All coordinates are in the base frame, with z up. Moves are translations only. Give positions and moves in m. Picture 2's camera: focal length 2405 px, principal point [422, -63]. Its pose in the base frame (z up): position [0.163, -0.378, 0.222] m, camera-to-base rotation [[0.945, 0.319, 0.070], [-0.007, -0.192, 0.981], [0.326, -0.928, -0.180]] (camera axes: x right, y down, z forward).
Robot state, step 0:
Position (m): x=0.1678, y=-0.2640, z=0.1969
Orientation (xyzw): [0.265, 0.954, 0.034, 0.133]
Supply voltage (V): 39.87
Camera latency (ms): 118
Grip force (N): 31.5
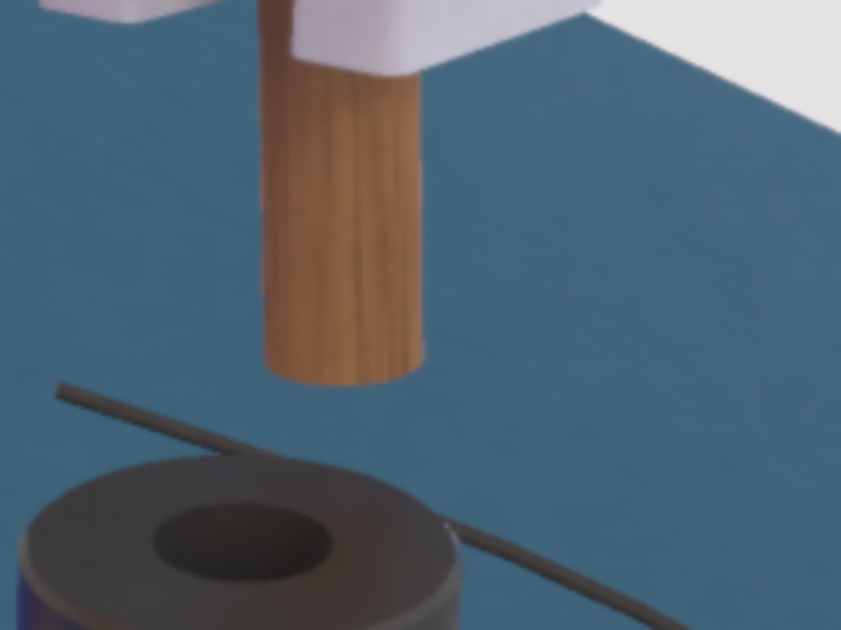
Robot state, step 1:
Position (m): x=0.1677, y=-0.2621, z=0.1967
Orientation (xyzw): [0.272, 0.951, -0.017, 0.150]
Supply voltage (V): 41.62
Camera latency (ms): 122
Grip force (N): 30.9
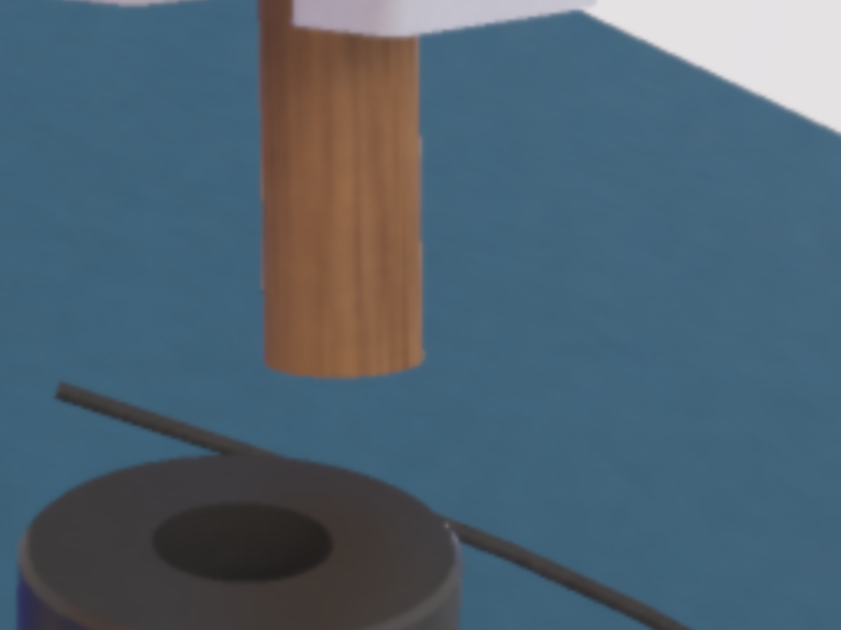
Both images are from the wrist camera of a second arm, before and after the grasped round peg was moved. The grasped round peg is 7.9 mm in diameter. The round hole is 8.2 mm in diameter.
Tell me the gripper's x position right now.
0.1677
